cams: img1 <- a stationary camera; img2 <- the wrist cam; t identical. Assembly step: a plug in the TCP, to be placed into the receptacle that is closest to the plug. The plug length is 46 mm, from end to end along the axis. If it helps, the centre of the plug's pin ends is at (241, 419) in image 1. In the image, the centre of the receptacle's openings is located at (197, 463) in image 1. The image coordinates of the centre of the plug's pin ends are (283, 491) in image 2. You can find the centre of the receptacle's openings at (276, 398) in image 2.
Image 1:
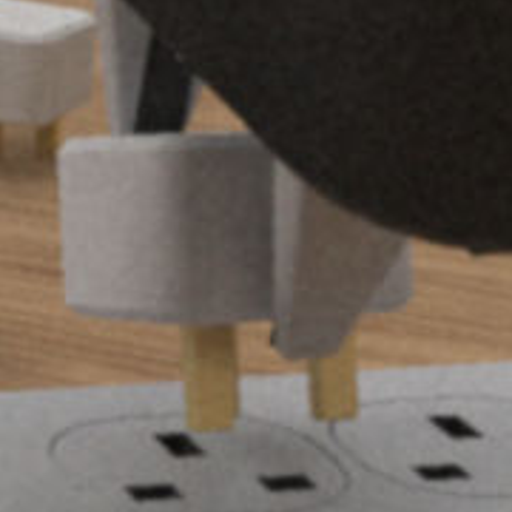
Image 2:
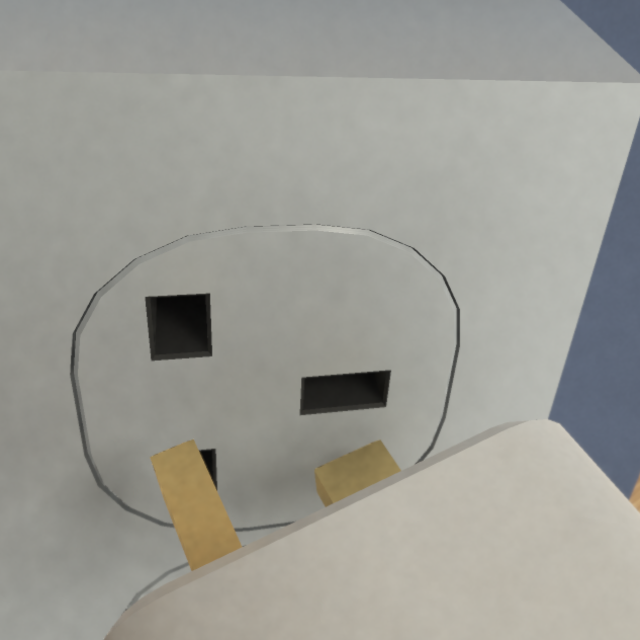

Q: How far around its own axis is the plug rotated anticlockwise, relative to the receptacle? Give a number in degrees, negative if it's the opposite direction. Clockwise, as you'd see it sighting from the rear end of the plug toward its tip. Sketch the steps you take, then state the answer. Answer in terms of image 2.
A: Across its tip, its midline runs from (177, 540) to (378, 447)
Matched to the receptacle, that would run from (175, 532) to (378, 456)
So it's rolled about 7° anticlockwise
=> 7

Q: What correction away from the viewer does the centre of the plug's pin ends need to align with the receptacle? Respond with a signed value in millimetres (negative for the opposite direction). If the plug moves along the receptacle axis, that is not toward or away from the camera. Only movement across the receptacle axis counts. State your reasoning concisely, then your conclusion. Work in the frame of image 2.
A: Image 2: tip at (283, 491), receptacle at (276, 398)
Image 1: tip at (241, 419), receptacle at (197, 463)
Let g be the gap along the axis, d the offset away from image 2's camera, and s the offset to the right in image 2
s ≈ -0.6 mm
In image 2 it looks 9.8 mm out along the axis: 0.72 g + 0.69 d = 9.8
In image 1 it looks 6.3 mm across the axis (right is positive): 0.87 d - 0.5 s = 6.3
Solving: g = 7.0 mm, d = 6.9 mm
=> -6.9

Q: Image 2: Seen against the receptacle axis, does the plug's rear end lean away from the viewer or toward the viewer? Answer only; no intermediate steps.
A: away

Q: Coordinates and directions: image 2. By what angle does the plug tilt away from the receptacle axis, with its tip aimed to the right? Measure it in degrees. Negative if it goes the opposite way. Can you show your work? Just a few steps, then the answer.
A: Tip at (283, 491)
10 mm back along its center line: (322, 567)
If it were straight, that would be at (294, 575)
The difference has a component of 29.7 px to the right
At about 10.46 px/mm, that's 29.7 / 10.46 = 2.8 mm
Its rear end leans asin(2.8 / 10) = 16° that way, so its tip points to the left
=> -16

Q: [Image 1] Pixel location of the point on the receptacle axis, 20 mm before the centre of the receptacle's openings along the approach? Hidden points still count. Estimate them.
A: (205, 344)

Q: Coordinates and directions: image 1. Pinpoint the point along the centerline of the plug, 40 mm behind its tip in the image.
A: (228, 166)

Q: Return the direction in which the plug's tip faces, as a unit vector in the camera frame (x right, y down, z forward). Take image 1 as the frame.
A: [0.04, 1.00, -0.04]

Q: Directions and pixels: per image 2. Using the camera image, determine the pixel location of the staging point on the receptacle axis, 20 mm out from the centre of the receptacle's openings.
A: (298, 561)

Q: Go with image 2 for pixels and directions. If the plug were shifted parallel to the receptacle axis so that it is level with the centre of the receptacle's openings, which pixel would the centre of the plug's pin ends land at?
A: (277, 442)

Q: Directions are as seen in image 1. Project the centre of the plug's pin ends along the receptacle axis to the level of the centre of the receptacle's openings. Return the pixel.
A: (238, 460)

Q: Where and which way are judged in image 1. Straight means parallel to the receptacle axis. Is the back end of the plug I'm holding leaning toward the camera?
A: No.

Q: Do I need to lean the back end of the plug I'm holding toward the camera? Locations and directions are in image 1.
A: Yes.

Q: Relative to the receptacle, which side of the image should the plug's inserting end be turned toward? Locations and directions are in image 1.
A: Left
